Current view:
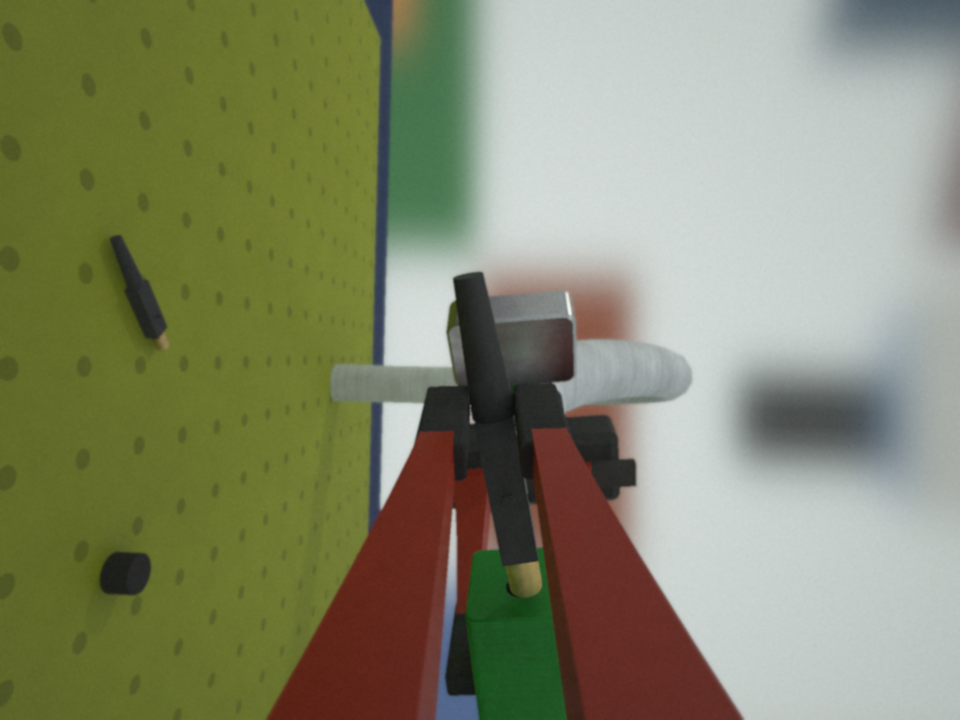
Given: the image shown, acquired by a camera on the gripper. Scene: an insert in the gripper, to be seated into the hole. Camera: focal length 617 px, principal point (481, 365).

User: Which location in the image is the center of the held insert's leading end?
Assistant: (526, 587)
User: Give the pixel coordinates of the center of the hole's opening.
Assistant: (521, 586)
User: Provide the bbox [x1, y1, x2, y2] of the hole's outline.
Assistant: [505, 575, 538, 597]
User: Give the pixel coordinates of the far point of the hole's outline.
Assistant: (521, 576)
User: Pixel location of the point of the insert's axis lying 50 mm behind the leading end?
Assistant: (494, 414)
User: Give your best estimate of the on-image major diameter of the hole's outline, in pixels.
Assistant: 32 px
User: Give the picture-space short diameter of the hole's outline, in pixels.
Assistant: 21 px
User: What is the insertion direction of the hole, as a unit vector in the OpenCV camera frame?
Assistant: [0.10, 0.94, 0.32]
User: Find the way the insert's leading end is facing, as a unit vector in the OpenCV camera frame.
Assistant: [0.18, 0.93, 0.31]
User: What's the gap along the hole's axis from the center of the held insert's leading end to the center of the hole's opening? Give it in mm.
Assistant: 4 mm
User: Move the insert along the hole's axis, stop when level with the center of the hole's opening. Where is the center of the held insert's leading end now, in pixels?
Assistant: (527, 598)
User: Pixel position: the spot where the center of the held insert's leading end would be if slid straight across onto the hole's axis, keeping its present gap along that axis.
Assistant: (520, 575)
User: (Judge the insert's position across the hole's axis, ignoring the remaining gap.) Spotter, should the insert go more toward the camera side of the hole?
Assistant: No
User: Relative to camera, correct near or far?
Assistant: Far
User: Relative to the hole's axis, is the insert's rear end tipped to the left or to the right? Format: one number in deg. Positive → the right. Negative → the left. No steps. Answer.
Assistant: -4.6
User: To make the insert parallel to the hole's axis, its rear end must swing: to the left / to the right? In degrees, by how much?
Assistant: Right, 4.6 degrees
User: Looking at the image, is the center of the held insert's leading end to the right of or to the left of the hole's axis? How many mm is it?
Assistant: Right, 1 mm
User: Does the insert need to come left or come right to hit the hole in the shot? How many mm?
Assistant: Left, 1 mm
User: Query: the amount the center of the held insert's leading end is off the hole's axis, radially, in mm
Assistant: 5 mm
